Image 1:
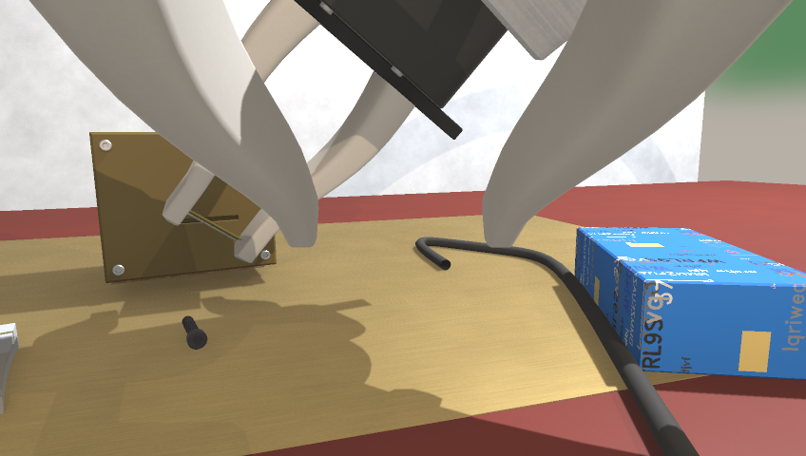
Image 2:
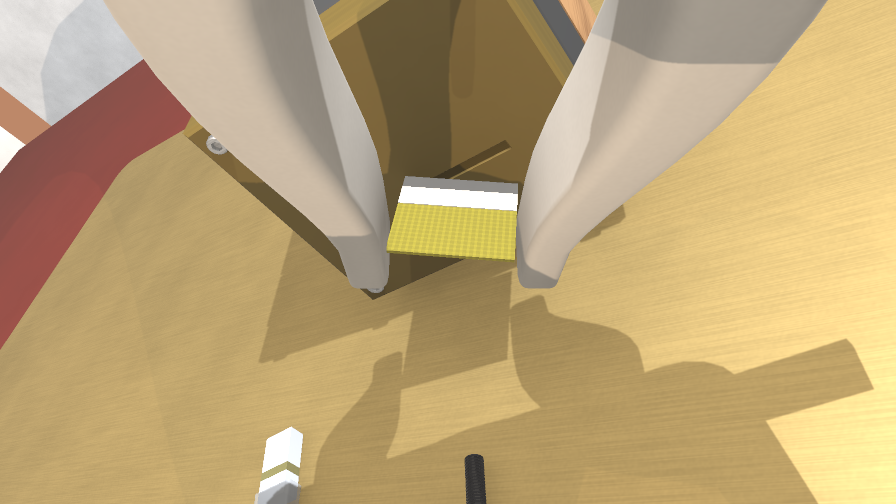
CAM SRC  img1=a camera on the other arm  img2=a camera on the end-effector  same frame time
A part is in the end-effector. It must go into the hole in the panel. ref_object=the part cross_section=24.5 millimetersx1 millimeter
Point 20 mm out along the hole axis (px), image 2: (453, 235)
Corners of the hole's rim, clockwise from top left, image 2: (406, 192), (505, 141), (510, 147), (412, 198)
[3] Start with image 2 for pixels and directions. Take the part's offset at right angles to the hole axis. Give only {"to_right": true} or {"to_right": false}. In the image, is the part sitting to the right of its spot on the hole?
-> {"to_right": true}
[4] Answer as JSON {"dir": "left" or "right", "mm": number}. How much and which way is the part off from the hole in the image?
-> {"dir": "right", "mm": 1.1}
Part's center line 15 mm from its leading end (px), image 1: (212, 224)
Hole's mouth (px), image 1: (209, 219)
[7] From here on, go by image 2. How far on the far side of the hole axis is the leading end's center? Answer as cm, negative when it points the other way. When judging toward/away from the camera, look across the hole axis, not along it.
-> 0.21
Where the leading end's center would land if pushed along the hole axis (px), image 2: (461, 178)
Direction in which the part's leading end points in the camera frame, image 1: [-0.45, 0.00, 0.90]
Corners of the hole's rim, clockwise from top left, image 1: (178, 219), (237, 215), (238, 219), (179, 223)
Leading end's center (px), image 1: (208, 225)
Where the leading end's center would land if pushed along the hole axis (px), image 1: (208, 224)
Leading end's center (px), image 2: (461, 181)
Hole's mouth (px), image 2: (456, 170)
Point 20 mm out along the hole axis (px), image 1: (214, 225)
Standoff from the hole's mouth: 0.10 cm
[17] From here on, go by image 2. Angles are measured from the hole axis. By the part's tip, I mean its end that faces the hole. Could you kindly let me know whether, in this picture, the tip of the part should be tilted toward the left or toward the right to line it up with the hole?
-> The tip should be tilted toward the left.
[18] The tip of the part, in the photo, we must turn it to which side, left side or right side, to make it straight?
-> left
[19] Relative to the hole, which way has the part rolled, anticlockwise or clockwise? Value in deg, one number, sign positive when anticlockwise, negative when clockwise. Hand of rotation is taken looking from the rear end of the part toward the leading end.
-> -35
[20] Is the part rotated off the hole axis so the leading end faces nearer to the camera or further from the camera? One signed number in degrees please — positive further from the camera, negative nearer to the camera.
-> 7
